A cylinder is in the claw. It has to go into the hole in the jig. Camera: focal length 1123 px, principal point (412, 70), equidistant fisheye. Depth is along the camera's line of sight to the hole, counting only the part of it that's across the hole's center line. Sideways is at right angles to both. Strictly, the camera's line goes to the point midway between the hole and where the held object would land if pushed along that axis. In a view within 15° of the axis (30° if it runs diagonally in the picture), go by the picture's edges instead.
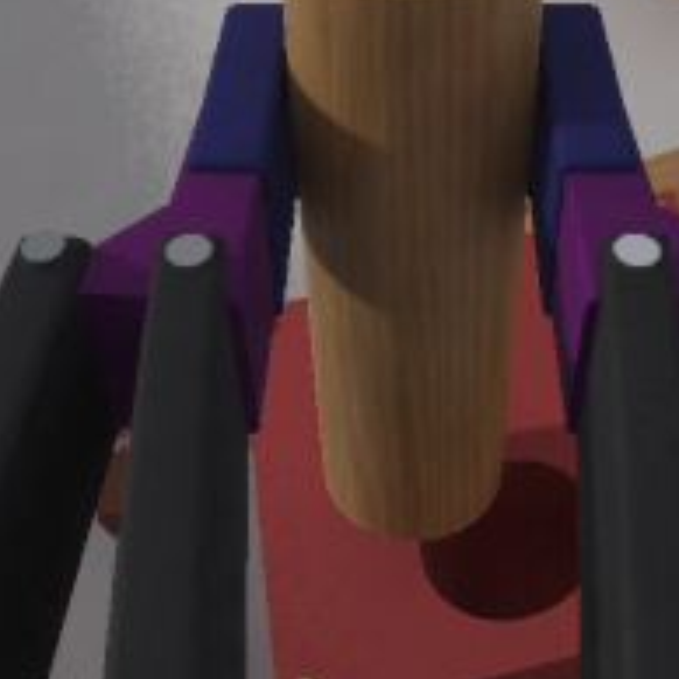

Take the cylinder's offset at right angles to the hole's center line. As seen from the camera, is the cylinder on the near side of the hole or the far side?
far
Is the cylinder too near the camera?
No
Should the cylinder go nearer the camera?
Yes
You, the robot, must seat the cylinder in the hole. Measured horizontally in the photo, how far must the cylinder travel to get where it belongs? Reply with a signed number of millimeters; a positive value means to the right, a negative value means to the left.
+11 mm
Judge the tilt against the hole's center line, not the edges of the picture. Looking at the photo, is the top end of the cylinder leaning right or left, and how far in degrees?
Right, 15°
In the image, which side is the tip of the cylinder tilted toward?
Left
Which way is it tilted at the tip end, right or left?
left
